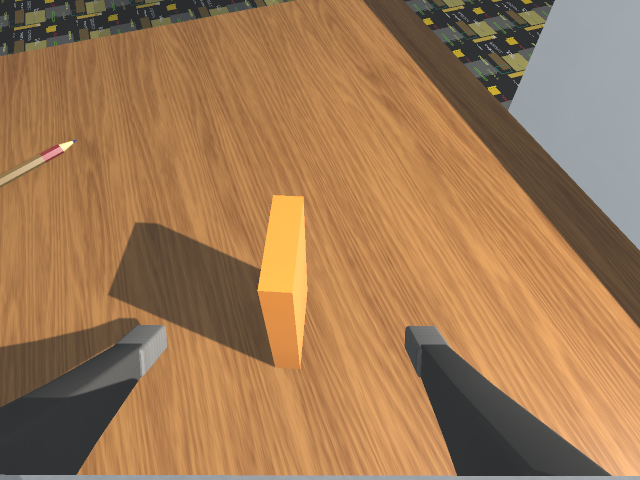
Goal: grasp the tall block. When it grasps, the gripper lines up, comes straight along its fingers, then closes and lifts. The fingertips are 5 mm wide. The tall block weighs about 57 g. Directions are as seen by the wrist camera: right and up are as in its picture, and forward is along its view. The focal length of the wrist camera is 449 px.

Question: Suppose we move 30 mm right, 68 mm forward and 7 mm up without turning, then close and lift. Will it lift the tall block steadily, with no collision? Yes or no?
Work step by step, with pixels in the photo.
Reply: Open fingertips: [286, 288] and [443, 289]
Their height above the table: 70 mm
Way in: a finger hits the tall block at [279, 294].
Answer: No
